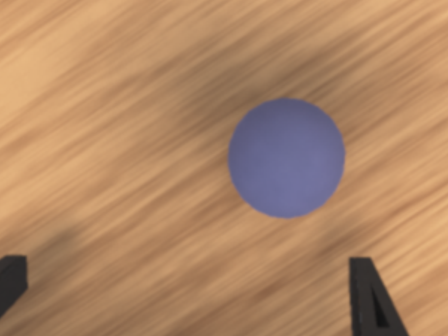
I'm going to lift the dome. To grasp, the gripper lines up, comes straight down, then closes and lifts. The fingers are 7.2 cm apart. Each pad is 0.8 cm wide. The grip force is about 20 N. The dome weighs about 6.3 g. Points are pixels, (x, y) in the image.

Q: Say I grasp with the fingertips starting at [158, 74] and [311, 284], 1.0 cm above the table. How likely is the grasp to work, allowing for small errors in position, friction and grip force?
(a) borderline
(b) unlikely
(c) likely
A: b
